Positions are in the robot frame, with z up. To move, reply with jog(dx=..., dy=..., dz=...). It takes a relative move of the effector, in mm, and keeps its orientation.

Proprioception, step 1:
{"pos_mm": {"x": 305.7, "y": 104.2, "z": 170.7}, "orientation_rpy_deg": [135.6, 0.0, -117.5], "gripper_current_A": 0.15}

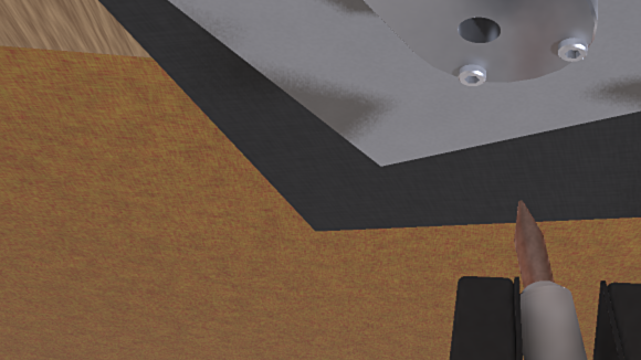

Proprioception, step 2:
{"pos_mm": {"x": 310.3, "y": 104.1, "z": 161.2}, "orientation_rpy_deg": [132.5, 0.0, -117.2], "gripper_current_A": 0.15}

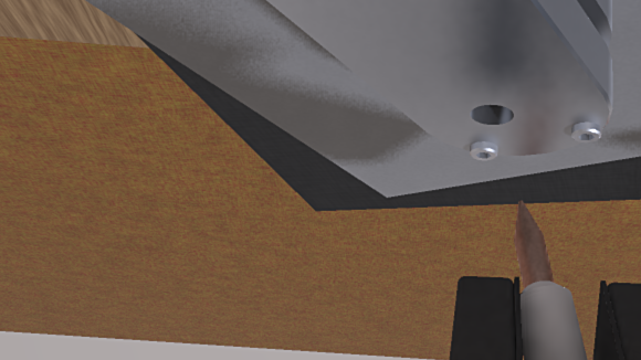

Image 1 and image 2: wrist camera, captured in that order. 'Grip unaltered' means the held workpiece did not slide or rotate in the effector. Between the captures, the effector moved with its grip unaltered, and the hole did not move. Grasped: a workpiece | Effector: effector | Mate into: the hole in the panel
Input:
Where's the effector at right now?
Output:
{"x": 310.3, "y": 104.1, "z": 161.2}

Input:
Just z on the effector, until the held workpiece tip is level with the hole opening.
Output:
jog(dx=0.0, dy=0.0, dz=-0.3)

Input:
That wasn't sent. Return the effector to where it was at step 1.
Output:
jog(dx=-4.6, dy=0.1, dz=9.5)
